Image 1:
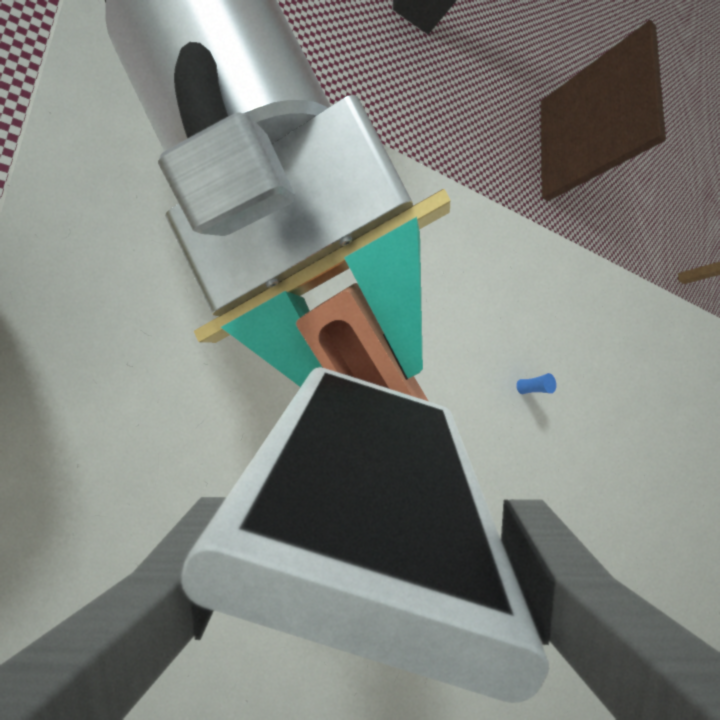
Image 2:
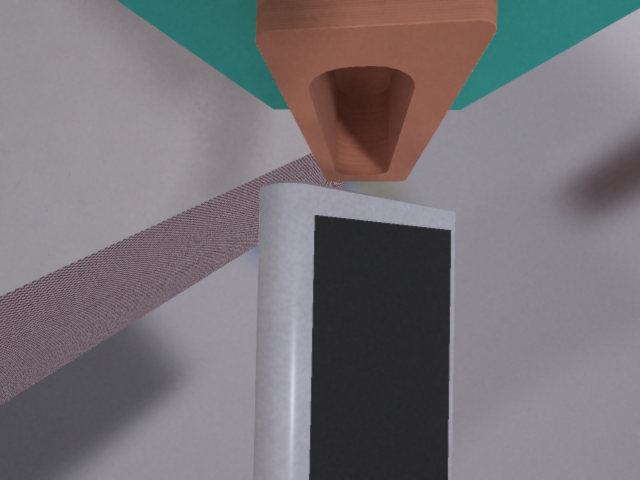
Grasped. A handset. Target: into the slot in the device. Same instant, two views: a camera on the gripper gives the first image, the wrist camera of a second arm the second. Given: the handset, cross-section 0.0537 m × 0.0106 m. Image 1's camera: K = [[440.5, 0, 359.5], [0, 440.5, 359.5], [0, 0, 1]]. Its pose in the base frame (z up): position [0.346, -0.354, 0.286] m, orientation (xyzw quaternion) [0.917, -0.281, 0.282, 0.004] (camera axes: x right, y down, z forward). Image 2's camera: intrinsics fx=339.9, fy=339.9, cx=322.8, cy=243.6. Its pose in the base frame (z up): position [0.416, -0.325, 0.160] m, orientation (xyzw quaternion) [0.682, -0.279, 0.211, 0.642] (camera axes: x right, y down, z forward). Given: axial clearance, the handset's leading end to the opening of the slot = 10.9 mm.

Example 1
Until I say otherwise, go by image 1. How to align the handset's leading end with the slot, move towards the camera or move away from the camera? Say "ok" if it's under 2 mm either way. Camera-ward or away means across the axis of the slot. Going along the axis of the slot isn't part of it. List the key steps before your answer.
Image 1: tip at (379, 400), slot at (367, 386)
Image 2: tip at (376, 201), slot at (361, 143)
Let g be the gap along the axis, d the offset away from image 1's camera, and s the offset to the right in image 1
s ≈ 5.2 mm
In image 1 it looks 4.1 mm out along the axis: 0.29 g + 0.95 d - 0.05 s = 4.1
In image 2 it looks 11.6 mm out along the axis: 0.95 g + 0.24 d + 0.18 s = 11.6
Solving: g = 10.9 mm, d = 1.3 mm
=> ok
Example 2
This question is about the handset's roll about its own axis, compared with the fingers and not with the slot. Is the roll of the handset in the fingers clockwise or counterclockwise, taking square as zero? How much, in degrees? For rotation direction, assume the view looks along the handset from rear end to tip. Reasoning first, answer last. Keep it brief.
Across its tip, its midline runs from (310, 378) to (449, 422)
Square in the fingers, that would run from (307, 399) to (453, 401)
So it's rolled about 18° clockwise
=> 18 degrees clockwise
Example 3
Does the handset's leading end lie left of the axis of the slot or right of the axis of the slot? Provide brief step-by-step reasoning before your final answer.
Tip at (379, 400), slot at (367, 386)
Gap along the axis ≈ 10.9 mm
Pushed straight in, it lands at (380, 391)
Its miss has a component of 13.5 px right
Scale that way ≈ 2.6 px/mm
Offset = 13.5 / 2.6 = 5.2 mm
=> right
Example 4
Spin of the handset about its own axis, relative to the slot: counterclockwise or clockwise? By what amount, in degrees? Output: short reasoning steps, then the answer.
Across its tip, its midline runs from (310, 378) to (449, 422)
Matched to the slot, that would run from (341, 338) to (415, 458)
So it's rolled about 41° counterclockwise
=> 41 degrees counterclockwise
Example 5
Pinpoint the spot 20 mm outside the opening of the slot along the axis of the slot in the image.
(364, 403)
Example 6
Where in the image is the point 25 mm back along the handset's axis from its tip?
(377, 426)
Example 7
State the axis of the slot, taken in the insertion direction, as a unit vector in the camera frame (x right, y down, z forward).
[0.07, -0.23, 0.97]
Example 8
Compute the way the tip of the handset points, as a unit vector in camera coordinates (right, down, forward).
[0.07, -0.23, 0.97]
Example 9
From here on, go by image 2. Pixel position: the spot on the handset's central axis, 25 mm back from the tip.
(374, 321)
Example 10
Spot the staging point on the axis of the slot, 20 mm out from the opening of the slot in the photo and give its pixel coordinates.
(359, 244)
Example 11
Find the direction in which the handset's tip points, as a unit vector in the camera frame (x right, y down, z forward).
[0.02, -1.00, 0.02]
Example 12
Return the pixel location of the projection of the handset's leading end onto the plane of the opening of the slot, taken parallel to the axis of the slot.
(377, 149)
